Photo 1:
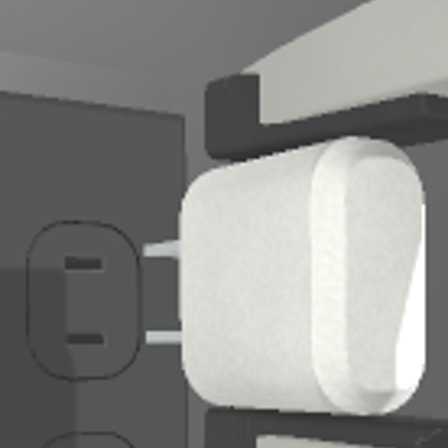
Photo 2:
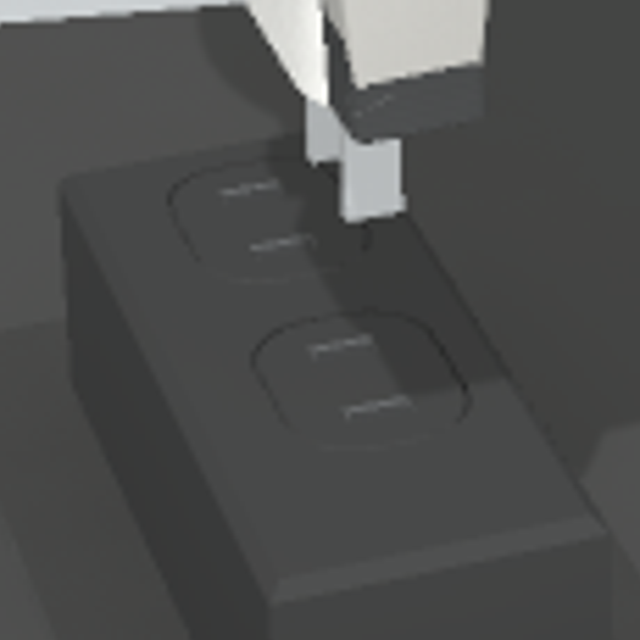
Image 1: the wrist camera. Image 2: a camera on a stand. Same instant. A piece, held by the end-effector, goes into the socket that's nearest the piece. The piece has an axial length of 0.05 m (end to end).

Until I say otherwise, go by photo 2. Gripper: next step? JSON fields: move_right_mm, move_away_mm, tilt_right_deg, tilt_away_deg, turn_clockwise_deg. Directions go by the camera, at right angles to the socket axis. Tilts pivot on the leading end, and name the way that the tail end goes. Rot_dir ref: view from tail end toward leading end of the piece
{"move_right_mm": 0.0, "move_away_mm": 0.0, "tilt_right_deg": 0, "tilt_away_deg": 0, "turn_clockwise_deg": 0}
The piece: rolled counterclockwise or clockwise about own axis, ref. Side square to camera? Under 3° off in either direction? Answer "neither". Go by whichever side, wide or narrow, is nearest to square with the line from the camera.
counterclockwise
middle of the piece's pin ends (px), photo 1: x=162, y=294
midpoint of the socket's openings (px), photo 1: x=85, y=301
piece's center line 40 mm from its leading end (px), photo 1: x=330, y=279
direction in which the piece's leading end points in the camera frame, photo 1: [-0.58, 0.00, 0.81]
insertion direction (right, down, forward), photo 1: [-0.58, 0.00, 0.81]
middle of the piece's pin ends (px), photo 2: x=354, y=185
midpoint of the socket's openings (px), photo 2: x=360, y=378
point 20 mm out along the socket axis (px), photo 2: x=355, y=227
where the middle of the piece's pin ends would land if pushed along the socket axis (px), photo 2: x=360, y=378
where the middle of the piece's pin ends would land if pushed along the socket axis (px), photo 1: x=85, y=301
